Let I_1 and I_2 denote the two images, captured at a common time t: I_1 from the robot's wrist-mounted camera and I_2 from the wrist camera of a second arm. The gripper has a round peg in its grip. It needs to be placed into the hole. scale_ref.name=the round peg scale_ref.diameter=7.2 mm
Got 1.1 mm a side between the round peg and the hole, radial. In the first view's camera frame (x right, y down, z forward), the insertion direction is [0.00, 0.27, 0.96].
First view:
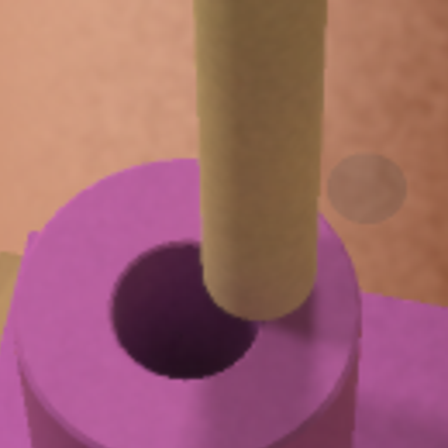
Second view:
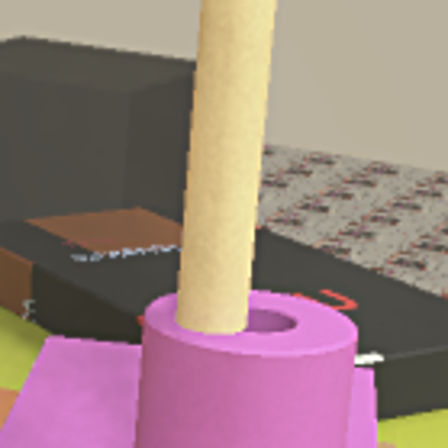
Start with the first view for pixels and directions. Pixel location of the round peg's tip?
[259, 269]
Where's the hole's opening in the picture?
[186, 310]
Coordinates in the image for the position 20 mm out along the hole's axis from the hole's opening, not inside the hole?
[178, 135]
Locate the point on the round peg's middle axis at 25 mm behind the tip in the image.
[260, 38]
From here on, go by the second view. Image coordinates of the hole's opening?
[250, 318]
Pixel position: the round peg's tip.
[210, 323]
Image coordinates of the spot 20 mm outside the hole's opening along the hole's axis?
[267, 129]
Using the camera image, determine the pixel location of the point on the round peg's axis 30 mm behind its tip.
[235, 32]
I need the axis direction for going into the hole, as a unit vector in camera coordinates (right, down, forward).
[-0.06, 0.96, 0.26]
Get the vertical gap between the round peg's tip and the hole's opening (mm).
0 mm
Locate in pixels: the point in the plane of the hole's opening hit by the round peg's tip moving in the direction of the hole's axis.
[210, 324]
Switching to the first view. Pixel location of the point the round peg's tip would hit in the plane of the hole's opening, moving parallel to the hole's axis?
[259, 270]
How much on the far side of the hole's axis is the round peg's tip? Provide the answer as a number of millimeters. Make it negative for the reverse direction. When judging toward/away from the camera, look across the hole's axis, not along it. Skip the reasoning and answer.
+3
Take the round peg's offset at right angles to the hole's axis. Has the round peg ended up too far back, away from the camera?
Yes
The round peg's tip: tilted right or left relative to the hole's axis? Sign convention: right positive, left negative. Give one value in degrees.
0.0
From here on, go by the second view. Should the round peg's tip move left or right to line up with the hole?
right
